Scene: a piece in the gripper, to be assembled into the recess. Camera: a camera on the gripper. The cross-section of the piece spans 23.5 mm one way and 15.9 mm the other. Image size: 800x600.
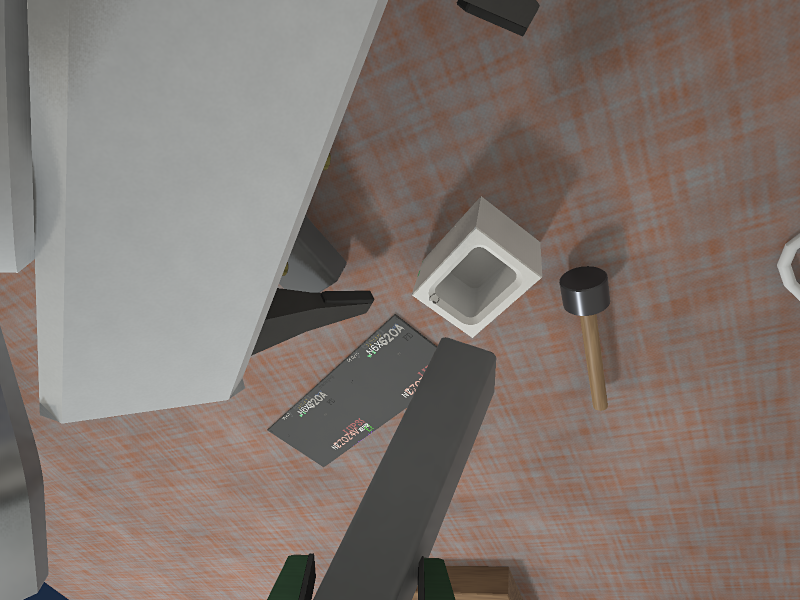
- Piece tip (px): (469, 364)
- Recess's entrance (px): (474, 287)
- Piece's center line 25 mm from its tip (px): (435, 442)
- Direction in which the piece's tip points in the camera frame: [0.43, -0.75, 0.50]
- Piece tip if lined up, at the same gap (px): (462, 364)
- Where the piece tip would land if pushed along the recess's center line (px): (479, 287)
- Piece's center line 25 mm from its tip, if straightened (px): (460, 432)
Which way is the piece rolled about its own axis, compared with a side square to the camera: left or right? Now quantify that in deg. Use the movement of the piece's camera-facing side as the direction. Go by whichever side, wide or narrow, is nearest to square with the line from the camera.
Left, 12.0°
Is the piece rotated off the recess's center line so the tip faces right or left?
Right
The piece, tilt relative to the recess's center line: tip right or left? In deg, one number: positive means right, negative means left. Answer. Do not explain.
14.2
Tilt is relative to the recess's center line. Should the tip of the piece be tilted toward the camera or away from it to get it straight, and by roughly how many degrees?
Away from the camera, 19.9°
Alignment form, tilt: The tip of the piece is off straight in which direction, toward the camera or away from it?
The tip is off straight by 19.9° toward the camera.
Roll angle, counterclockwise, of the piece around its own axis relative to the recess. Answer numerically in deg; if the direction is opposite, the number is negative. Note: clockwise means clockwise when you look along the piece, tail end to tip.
36.0
